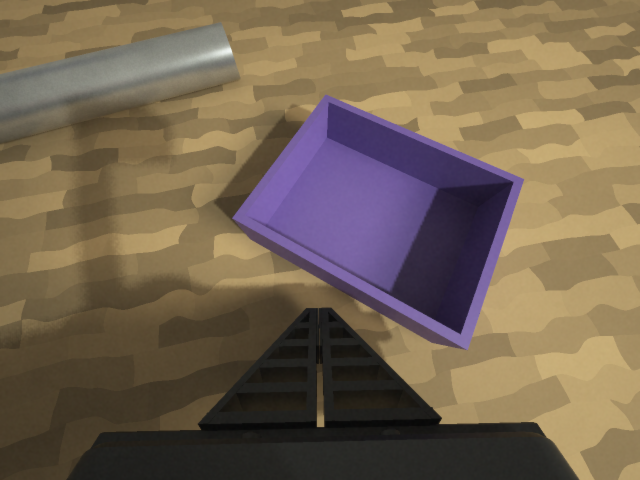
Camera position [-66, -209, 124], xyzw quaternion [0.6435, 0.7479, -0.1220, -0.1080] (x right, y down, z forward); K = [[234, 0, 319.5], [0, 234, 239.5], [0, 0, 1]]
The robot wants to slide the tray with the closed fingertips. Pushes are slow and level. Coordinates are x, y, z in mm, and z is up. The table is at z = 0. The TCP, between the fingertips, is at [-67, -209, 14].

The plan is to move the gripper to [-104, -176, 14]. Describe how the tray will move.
It slides, and turns counterclockwise by about 25° (seen from above).
